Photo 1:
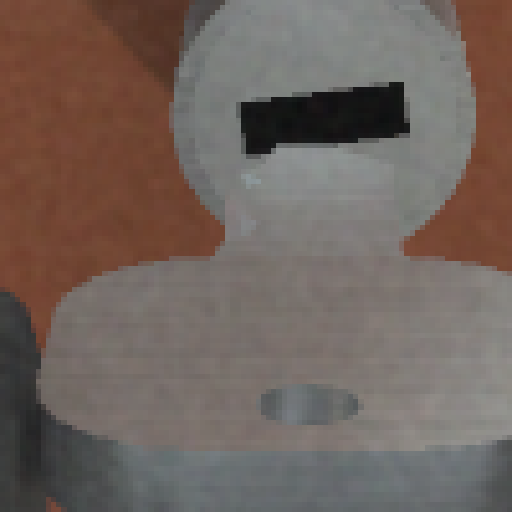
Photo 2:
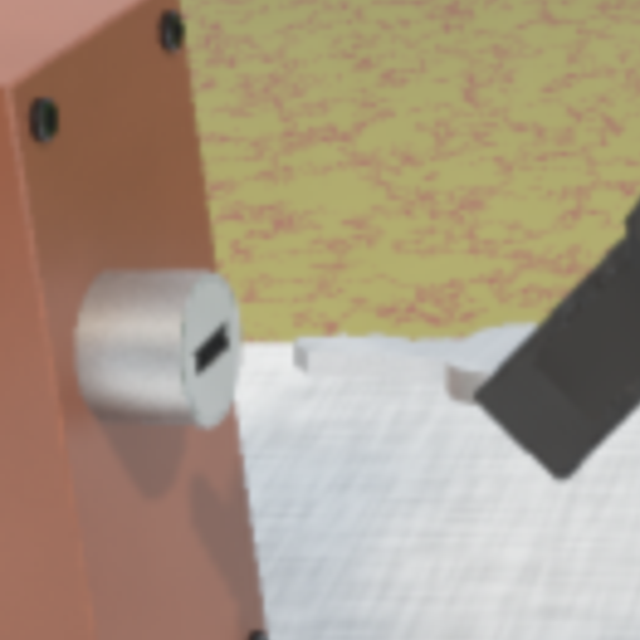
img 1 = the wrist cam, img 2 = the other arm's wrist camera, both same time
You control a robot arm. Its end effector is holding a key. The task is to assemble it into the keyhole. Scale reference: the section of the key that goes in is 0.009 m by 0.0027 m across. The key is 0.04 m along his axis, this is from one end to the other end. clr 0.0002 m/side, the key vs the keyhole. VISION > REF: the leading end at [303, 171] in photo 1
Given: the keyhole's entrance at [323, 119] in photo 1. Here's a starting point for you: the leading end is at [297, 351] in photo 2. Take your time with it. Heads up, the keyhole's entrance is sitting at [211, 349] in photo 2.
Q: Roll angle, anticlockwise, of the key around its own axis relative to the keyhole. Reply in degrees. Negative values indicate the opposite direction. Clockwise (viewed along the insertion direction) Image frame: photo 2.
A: -8
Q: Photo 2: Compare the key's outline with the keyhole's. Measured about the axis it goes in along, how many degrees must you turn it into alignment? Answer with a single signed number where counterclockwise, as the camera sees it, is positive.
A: +8 degrees
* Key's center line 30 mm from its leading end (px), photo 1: [307, 391]
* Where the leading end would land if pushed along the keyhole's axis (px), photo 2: [215, 349]
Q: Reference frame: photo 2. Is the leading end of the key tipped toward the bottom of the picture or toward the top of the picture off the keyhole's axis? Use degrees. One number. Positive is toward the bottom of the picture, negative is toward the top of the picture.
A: -1
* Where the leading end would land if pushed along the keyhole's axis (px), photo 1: [302, 115]
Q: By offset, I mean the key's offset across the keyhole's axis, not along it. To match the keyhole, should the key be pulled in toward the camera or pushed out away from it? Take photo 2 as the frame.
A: Pulled in
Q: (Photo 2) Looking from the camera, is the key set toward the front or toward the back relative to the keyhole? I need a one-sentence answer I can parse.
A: It is set toward the back.
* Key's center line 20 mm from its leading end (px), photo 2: [471, 361]
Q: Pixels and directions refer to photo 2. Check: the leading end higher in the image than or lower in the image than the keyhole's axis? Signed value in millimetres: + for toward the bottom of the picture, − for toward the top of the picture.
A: 0
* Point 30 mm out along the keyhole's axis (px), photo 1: [330, 321]
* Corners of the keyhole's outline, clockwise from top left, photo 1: [236, 102], [403, 81], [410, 135], [245, 156]
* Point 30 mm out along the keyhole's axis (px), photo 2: [469, 357]
